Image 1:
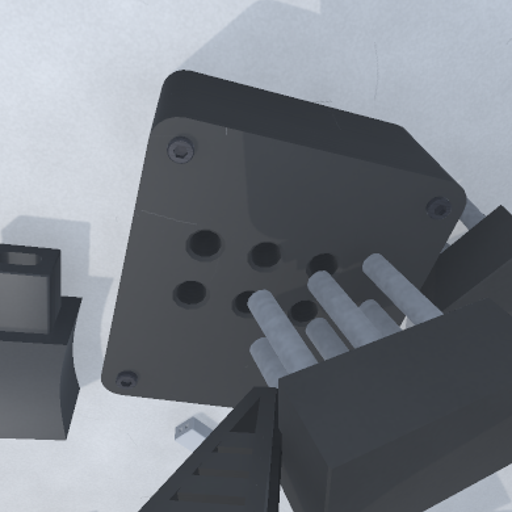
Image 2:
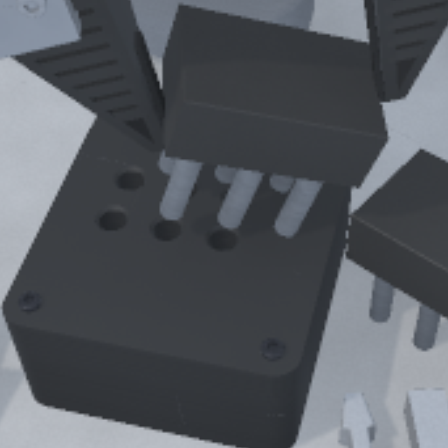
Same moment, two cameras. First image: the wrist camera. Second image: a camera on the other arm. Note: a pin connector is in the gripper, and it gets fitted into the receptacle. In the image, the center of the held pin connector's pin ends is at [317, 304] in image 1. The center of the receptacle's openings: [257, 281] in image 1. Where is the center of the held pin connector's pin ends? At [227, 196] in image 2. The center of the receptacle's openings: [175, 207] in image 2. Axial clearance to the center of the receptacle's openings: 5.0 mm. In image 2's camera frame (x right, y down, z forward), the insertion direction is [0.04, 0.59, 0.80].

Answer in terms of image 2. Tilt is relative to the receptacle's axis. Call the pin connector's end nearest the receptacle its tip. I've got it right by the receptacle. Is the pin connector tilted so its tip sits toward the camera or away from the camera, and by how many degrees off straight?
Tip away from the camera, 3.3°

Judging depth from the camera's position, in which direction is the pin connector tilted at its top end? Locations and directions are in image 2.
Toward the camera's position

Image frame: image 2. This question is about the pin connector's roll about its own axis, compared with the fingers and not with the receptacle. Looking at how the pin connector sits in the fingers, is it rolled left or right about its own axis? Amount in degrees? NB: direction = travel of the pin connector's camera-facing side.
1.3 degrees left

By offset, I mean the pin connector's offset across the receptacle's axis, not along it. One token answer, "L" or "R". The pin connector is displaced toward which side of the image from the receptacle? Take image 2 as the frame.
R

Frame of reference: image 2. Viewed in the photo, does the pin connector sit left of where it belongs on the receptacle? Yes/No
No

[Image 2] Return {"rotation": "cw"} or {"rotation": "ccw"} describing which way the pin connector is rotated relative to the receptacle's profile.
{"rotation": "ccw"}

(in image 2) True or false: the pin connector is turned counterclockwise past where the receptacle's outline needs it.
True

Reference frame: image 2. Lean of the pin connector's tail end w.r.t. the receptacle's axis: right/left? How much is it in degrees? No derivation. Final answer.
18.3 degrees right

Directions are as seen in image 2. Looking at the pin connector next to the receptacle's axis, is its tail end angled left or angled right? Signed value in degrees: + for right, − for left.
+18.3

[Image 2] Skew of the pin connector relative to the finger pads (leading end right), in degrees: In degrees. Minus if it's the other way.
-28.9

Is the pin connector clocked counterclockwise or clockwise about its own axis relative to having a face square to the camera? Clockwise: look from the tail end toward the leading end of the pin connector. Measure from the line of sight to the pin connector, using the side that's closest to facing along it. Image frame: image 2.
Counterclockwise

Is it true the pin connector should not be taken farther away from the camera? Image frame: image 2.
No

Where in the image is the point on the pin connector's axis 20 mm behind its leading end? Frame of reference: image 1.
[378, 384]

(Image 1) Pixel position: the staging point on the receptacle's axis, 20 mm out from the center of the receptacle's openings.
[269, 358]

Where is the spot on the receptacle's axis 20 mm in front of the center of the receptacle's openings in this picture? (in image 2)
[167, 135]

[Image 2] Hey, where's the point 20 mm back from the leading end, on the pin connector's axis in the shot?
[257, 127]

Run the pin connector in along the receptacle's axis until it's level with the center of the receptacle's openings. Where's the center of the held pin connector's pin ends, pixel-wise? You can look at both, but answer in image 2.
[228, 213]

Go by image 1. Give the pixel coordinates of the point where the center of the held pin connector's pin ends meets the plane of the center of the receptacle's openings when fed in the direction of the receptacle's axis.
[312, 288]

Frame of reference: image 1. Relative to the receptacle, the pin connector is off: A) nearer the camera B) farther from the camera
B

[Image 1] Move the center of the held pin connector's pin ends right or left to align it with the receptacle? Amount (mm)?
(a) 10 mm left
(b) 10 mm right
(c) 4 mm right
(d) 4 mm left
a

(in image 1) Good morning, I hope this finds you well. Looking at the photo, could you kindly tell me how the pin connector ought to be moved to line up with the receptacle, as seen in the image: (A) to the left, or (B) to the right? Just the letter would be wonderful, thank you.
A
